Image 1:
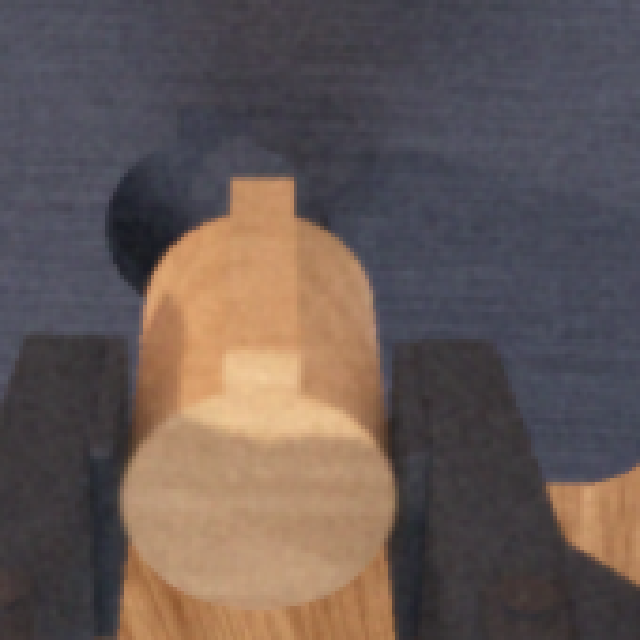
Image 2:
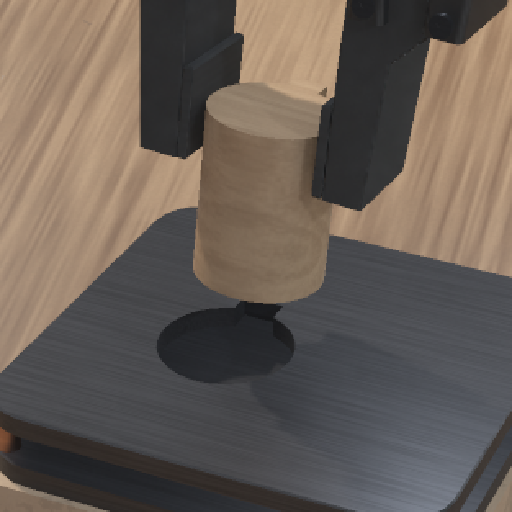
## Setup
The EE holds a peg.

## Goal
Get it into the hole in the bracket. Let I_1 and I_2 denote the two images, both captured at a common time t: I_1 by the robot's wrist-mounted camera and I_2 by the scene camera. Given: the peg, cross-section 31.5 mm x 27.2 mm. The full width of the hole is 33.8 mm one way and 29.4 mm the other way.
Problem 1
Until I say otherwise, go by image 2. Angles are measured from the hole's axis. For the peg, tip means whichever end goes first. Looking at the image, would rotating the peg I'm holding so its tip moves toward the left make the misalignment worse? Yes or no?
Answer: Yes
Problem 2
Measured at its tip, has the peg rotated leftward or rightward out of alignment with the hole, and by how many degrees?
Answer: Leftward, 5°
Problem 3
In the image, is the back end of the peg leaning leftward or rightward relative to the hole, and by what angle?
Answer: Rightward, 5°
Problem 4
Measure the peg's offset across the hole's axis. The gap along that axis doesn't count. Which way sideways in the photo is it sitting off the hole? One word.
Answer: right
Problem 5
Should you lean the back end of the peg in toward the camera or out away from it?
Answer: toward
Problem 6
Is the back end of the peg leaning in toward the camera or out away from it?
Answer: away
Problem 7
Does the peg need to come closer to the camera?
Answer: No.
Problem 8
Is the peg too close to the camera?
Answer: Yes.
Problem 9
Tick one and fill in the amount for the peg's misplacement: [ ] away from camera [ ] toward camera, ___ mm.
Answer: Toward camera, 1.1 mm
